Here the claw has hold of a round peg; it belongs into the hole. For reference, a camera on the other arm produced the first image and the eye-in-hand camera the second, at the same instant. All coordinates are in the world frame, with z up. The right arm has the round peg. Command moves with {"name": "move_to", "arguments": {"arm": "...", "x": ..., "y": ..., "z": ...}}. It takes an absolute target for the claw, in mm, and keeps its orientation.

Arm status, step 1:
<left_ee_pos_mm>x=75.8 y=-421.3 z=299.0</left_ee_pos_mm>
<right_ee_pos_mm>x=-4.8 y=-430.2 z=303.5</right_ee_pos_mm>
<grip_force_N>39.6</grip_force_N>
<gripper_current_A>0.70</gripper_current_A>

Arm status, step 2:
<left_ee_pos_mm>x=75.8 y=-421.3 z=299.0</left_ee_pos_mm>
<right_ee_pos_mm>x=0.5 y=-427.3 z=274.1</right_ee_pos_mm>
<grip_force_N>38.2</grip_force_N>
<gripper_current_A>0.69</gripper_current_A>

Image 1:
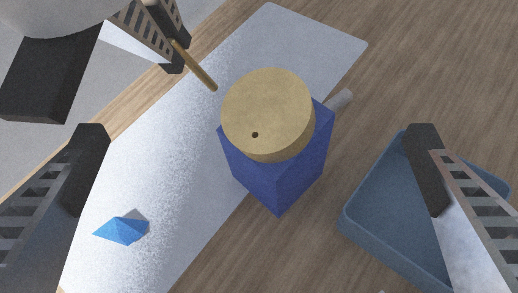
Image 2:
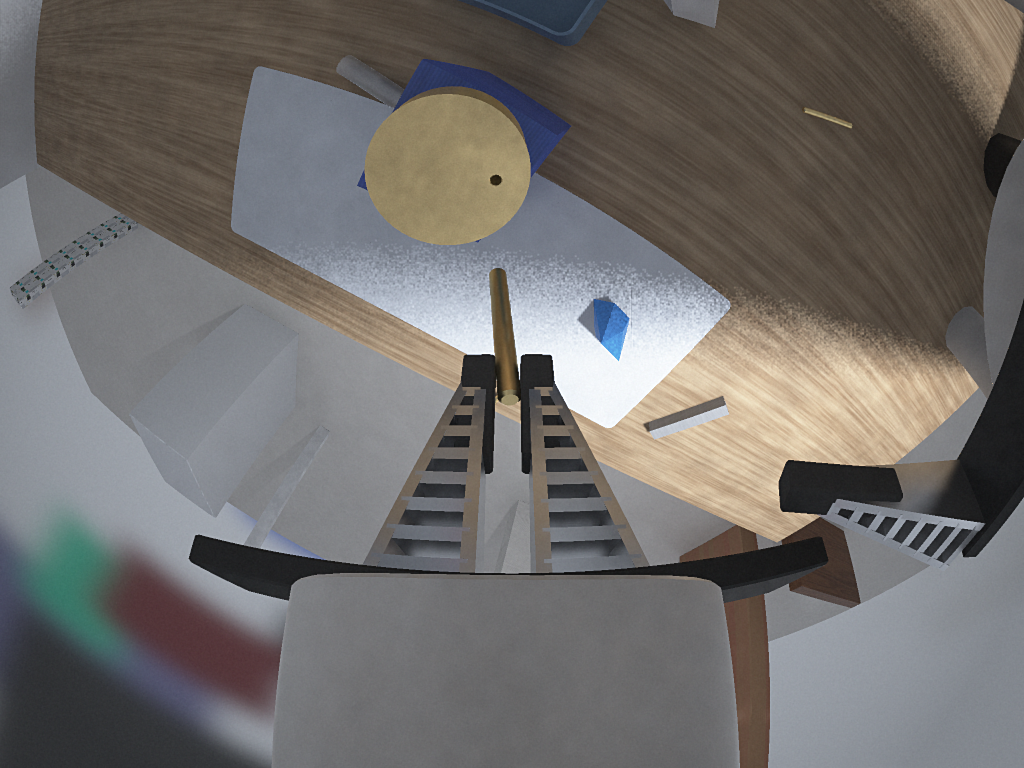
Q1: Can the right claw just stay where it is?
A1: {"name": "move_to", "arguments": {"arm": "right", "x": 0.5, "y": -427.3, "z": 274.1}}
